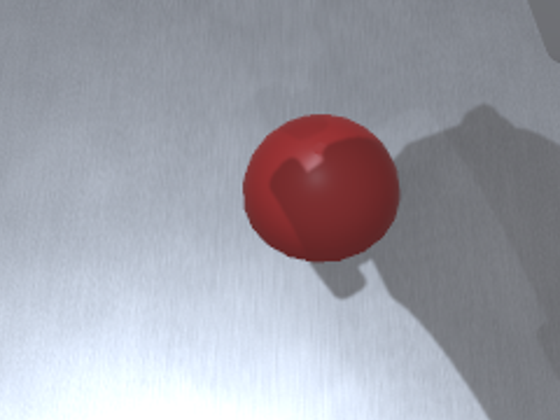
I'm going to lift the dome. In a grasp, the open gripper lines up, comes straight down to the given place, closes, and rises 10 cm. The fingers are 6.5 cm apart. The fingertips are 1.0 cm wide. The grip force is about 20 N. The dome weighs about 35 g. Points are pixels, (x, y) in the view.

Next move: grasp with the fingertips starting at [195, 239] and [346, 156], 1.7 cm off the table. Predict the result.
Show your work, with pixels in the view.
Way in: a finger hits the dome at [346, 139].
Answer: A finger hits the dome on the way in.
